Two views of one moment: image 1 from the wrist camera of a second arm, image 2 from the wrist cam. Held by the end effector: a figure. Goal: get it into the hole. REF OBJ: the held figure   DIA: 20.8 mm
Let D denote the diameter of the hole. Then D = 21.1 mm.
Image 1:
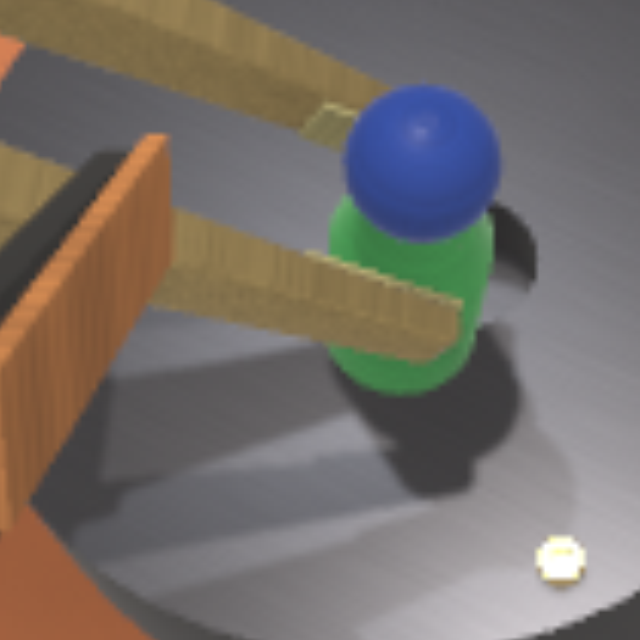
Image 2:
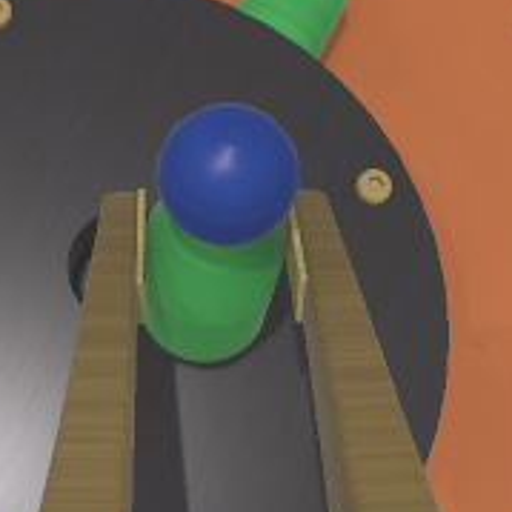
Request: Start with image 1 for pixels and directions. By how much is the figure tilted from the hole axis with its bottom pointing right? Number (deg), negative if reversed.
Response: -9

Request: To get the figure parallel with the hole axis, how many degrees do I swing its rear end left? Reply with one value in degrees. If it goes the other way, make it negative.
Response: 9
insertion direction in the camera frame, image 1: [0.02, 0.52, 0.86]
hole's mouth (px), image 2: [128, 265]

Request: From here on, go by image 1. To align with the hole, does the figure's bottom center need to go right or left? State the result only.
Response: right

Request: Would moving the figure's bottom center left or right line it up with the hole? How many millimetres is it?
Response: right, 10.5 mm
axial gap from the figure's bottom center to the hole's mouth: 4.7 mm
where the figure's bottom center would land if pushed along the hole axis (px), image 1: [403, 340]
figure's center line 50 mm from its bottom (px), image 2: [232, 149]
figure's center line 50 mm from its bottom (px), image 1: [426, 134]
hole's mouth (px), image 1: [464, 261]
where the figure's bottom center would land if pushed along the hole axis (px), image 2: [200, 310]
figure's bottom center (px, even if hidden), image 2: [203, 304]
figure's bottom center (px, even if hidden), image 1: [400, 326]

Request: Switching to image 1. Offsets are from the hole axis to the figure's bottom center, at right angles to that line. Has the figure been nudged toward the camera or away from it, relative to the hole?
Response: Toward it

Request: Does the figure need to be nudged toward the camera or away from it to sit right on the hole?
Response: Away from it
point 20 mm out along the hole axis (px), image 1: [452, 191]
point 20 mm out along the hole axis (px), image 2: [130, 232]

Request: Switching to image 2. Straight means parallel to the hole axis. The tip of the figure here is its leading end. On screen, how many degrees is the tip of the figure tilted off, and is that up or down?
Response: 10°, down

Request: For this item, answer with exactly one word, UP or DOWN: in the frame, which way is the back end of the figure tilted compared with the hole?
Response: UP
